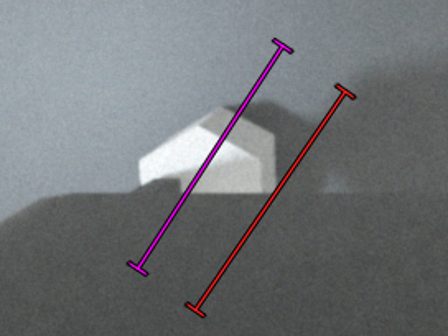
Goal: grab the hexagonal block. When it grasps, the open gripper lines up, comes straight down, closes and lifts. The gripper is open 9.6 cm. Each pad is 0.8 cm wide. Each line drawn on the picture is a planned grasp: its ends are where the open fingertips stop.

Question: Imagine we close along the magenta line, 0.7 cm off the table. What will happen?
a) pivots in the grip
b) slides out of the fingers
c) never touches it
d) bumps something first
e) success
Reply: e
